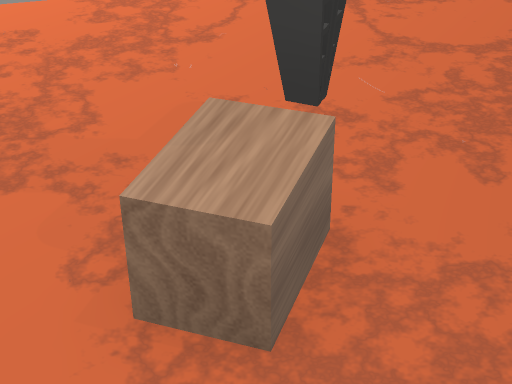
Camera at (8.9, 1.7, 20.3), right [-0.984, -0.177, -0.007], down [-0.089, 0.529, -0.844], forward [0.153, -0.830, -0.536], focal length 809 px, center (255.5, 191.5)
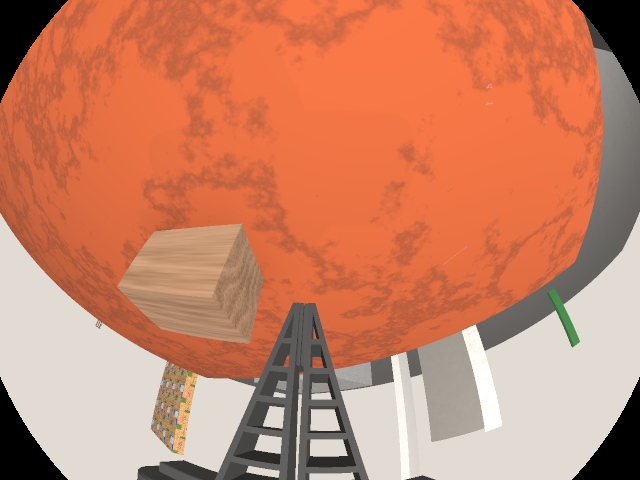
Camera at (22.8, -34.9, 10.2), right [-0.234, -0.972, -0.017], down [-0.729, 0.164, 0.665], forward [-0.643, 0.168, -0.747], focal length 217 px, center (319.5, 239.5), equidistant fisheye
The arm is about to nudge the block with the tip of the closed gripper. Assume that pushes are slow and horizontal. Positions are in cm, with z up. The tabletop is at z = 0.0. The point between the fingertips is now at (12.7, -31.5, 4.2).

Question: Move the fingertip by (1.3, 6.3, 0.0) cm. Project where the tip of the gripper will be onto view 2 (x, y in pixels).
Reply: (203, 303)

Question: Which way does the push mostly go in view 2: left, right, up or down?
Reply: left

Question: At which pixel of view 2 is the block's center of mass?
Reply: (193, 284)

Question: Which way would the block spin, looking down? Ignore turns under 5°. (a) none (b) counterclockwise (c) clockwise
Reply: a

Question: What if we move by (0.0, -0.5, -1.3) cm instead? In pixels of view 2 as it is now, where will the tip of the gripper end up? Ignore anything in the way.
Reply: (314, 290)

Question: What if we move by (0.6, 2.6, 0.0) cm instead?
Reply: (258, 307)

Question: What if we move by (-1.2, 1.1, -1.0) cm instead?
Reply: (295, 306)
